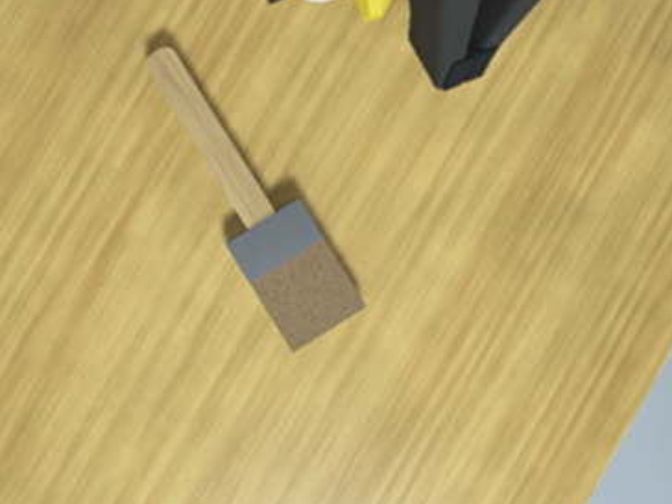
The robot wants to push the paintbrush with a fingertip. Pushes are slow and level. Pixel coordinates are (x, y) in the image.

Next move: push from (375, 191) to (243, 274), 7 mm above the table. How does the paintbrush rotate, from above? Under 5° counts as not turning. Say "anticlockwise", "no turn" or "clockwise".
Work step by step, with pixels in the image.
In the image, it goes mostly left.
The center of mass is at (260, 219).
The push's line passes below the center of mass.
Pushing left, below the center of mass, turns it clockwise.
Answer: clockwise
